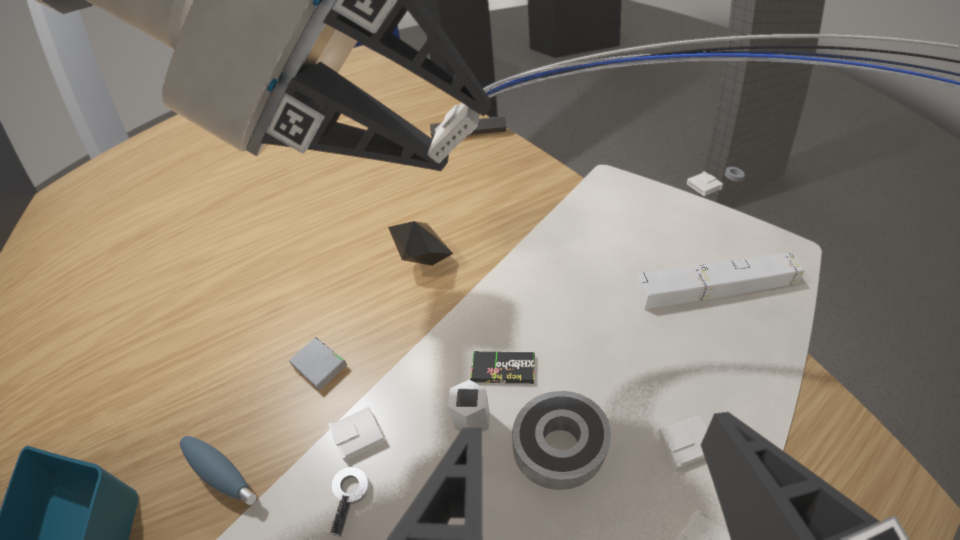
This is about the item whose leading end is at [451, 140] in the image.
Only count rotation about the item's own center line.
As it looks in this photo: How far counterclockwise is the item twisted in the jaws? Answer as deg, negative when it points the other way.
-6.9

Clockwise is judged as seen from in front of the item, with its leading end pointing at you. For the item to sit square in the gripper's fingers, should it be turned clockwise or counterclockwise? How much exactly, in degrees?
Counterclockwise, 6.9°
